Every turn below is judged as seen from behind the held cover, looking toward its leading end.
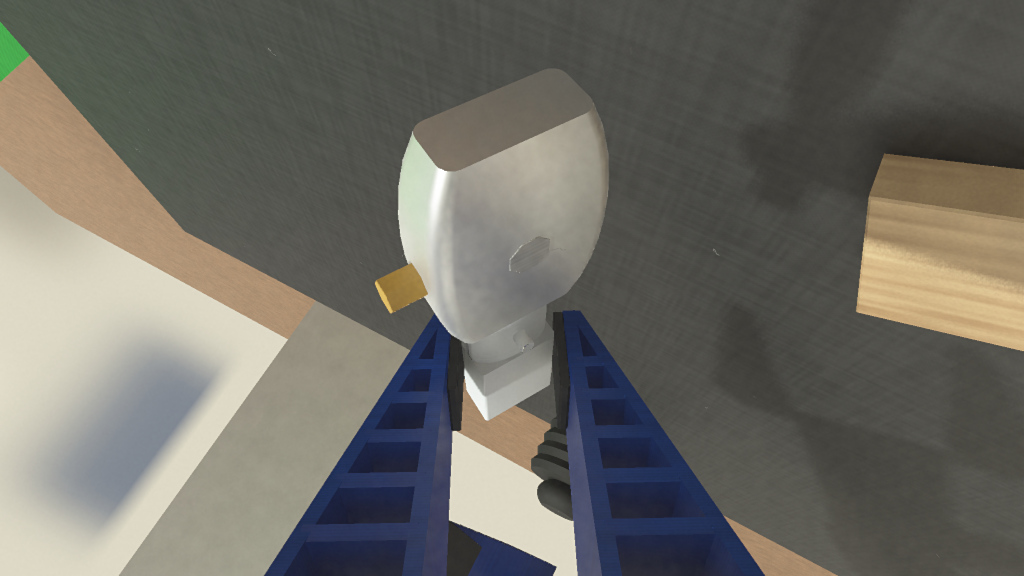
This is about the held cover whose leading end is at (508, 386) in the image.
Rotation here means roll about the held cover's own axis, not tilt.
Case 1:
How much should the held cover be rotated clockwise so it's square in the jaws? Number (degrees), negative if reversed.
30.8
